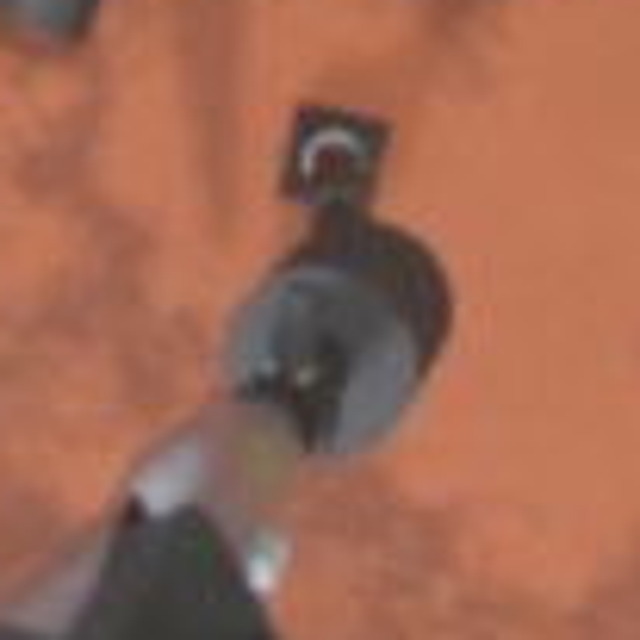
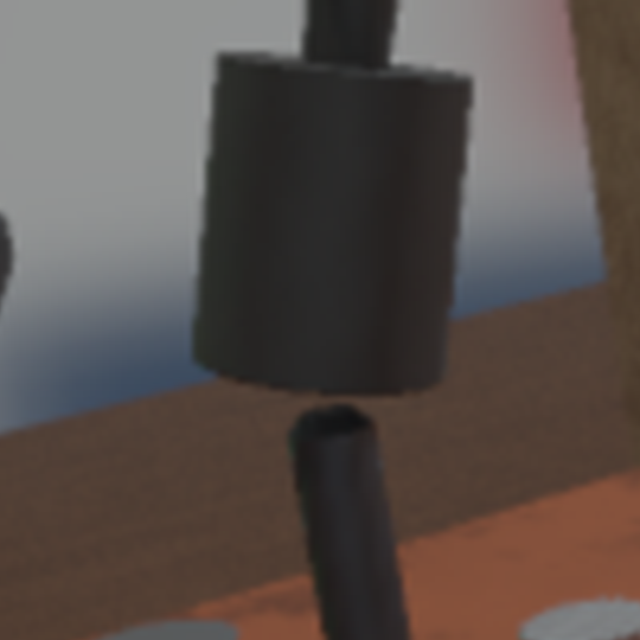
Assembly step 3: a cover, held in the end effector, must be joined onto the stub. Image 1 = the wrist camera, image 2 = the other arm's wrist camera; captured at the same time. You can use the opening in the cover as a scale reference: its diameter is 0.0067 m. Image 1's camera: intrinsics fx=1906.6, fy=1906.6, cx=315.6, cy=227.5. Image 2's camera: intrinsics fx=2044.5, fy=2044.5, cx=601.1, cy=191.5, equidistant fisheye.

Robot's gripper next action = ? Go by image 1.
Swing the cover's back end 13.0 deg to the right and 5.4 deg toward the top of the picture, pivoting on its leading end. Shift the cover 2.1 mm to the left and 3.4 mm toward the top of the picture. Then guide it straight on.
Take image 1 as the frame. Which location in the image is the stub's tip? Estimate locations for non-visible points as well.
(344, 268)
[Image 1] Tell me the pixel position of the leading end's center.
(365, 305)
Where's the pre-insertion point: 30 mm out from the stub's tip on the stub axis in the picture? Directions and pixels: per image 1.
(349, 319)
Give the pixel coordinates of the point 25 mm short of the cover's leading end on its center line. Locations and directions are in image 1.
(308, 377)
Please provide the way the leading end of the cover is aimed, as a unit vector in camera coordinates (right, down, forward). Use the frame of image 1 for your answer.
[0.22, -0.21, 0.95]
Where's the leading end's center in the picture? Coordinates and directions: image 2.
(318, 368)
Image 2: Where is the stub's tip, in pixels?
(327, 410)
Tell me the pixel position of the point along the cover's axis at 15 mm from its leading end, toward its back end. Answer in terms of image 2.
(336, 155)
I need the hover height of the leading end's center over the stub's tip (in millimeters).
2.3
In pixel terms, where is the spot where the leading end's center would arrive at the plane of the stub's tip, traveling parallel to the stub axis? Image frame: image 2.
(323, 399)
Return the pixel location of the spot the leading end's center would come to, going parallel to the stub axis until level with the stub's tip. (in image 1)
(364, 301)
